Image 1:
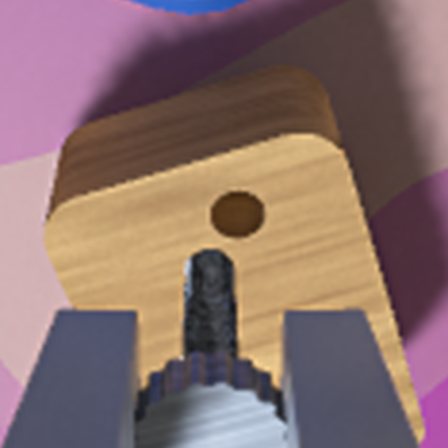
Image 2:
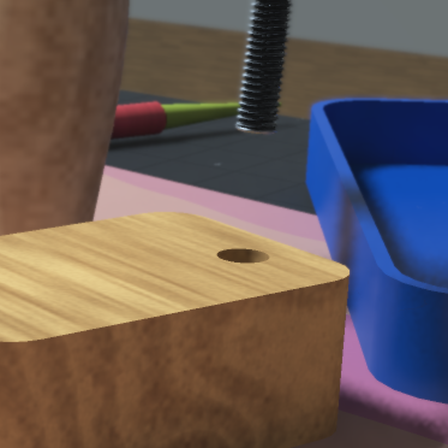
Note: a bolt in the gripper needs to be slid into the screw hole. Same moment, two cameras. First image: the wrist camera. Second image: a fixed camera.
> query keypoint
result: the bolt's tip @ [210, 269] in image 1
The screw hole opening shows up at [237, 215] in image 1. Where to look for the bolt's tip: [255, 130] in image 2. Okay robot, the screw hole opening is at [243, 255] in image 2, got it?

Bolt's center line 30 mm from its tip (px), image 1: [210, 419]
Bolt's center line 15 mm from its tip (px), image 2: [270, 22]
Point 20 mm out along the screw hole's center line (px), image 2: [251, 114]
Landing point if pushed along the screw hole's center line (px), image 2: [248, 247]
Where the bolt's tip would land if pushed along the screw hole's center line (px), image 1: [206, 198]
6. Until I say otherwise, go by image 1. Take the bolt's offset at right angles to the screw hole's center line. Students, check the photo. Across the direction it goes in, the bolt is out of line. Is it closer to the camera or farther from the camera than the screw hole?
Closer
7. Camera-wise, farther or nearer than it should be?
Nearer
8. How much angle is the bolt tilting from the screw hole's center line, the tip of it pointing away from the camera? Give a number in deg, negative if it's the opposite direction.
5.0
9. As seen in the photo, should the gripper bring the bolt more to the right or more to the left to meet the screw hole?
It should bring it more to the right.
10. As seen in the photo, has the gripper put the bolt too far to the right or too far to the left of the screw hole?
It has put it too far to the left.
